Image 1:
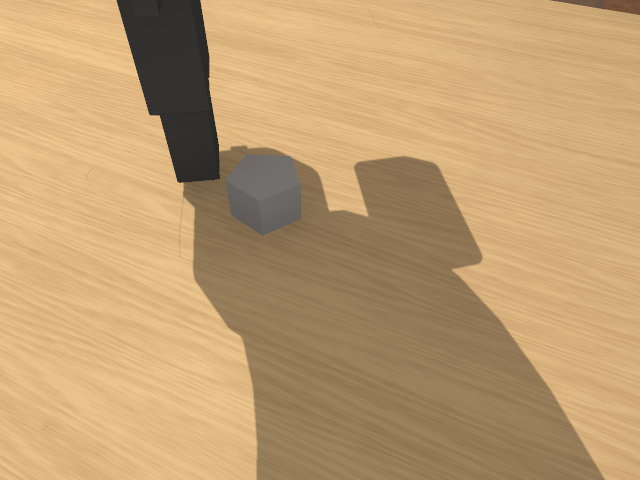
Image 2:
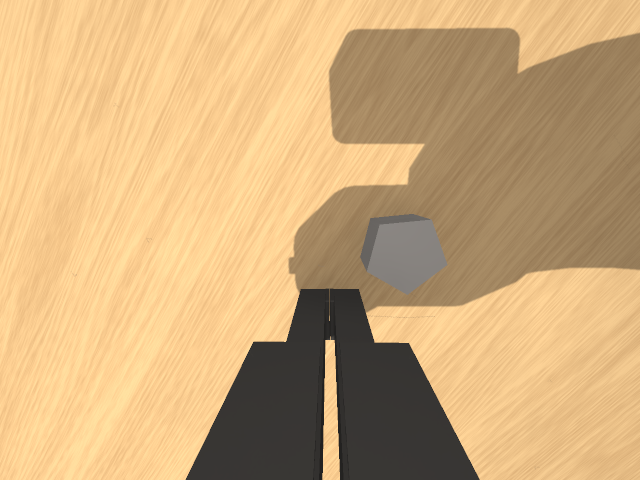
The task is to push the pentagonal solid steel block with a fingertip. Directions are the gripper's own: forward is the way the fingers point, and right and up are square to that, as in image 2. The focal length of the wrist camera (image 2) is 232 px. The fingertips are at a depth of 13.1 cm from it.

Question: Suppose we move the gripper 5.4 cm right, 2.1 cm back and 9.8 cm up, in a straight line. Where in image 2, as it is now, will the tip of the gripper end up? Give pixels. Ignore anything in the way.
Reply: (471, 96)

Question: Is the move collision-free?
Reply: No
